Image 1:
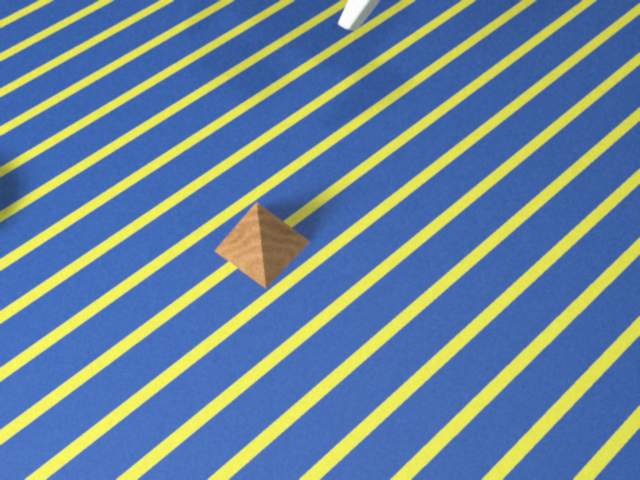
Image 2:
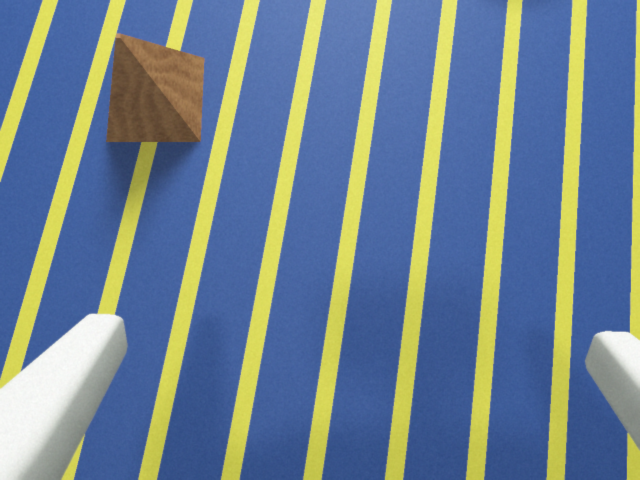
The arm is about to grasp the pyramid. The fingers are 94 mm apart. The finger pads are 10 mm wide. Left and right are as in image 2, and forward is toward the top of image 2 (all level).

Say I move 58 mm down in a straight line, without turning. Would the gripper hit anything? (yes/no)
no
